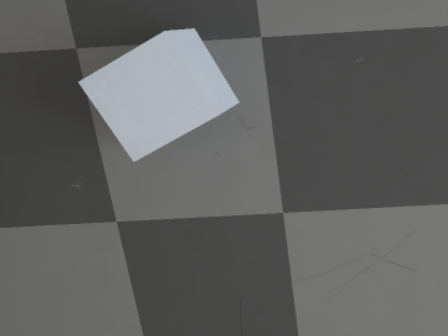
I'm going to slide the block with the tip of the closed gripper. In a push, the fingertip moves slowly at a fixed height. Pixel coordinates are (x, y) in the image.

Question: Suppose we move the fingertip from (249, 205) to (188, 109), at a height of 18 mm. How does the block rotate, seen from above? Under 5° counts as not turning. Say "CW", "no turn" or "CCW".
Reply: CCW
